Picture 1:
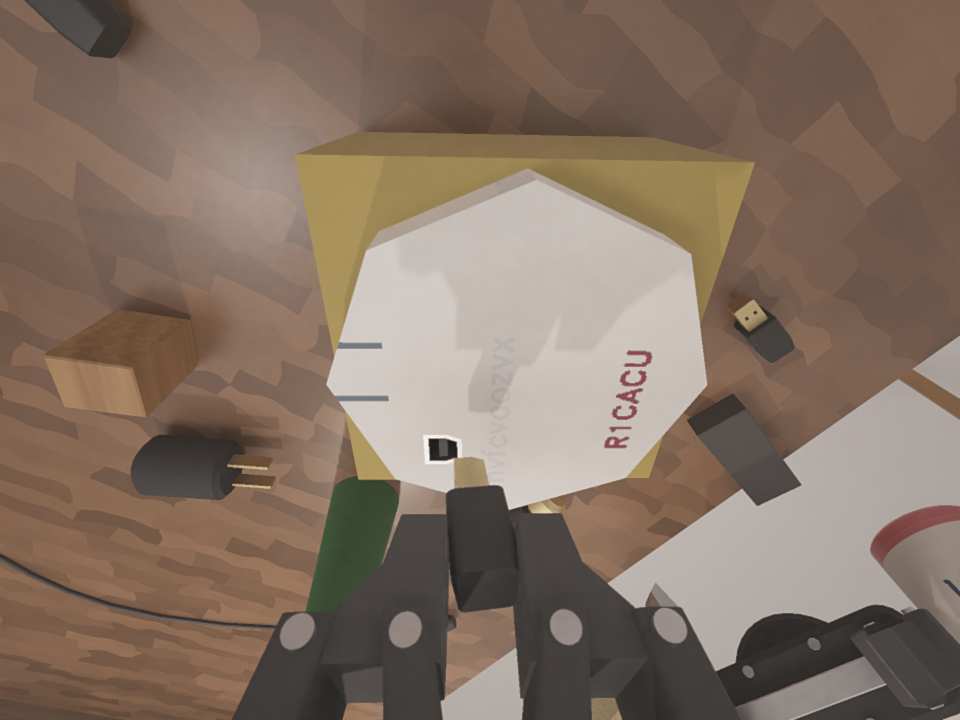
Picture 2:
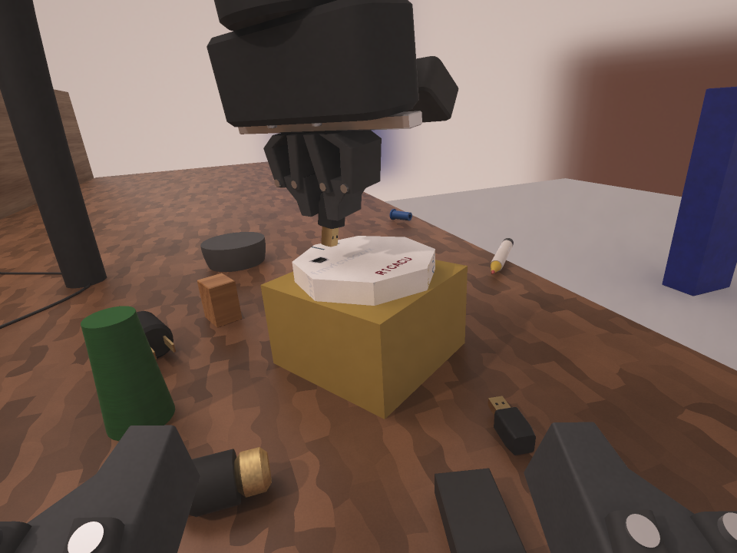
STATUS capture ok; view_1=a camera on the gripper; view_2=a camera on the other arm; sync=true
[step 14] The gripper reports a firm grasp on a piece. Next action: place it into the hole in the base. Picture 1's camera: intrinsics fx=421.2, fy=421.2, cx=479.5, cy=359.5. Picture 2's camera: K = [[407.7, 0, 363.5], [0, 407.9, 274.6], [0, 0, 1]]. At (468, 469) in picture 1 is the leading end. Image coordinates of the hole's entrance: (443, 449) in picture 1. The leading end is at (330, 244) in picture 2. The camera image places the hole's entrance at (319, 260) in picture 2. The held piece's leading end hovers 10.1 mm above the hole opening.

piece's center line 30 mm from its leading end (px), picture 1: (486, 583)
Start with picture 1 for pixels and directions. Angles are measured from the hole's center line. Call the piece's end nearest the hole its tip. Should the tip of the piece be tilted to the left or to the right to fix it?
The tip should be tilted to the right.
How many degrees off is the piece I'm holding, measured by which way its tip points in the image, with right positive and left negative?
-6°
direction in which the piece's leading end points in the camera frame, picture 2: [-0.09, 0.93, 0.35]
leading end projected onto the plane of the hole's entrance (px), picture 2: (331, 260)
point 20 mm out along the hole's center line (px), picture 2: (316, 229)
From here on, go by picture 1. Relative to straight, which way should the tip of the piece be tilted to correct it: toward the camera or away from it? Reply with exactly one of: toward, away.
toward
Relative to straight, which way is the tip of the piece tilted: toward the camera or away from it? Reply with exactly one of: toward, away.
away
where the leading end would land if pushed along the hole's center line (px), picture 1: (468, 440)
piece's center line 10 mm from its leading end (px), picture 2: (330, 228)
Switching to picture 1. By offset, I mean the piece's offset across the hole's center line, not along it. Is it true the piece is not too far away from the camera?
Yes
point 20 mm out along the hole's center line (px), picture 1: (438, 513)
